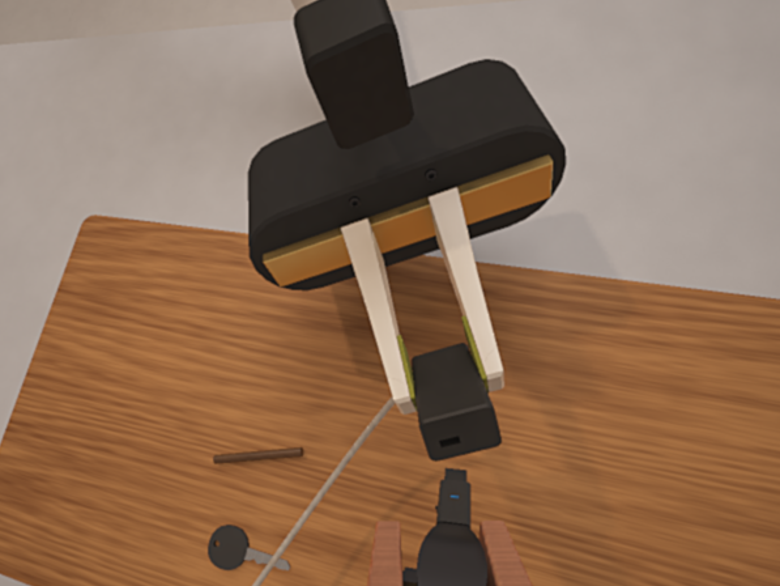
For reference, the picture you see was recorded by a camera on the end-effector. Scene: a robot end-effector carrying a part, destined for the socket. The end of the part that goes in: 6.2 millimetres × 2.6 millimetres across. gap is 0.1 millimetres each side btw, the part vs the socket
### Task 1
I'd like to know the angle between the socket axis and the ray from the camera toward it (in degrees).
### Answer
36

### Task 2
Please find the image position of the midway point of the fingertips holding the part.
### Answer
(439, 541)

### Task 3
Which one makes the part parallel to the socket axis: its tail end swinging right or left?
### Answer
right

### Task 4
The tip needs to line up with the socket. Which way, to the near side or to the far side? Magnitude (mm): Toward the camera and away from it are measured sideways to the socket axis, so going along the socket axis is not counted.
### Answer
1.3 mm to the near side

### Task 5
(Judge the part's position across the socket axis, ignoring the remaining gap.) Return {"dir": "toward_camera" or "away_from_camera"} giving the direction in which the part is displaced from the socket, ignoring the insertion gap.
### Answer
{"dir": "away_from_camera"}

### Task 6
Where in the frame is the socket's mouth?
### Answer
(449, 441)

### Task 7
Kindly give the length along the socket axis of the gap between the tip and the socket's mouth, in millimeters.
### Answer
13.2

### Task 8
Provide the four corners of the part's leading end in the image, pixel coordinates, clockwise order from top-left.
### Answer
(445, 467), (467, 469), (466, 476), (444, 474)

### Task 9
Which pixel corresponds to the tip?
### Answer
(455, 472)

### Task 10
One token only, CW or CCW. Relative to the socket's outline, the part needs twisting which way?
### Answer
CCW

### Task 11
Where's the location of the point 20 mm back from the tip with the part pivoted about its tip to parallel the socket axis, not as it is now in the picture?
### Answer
(467, 523)
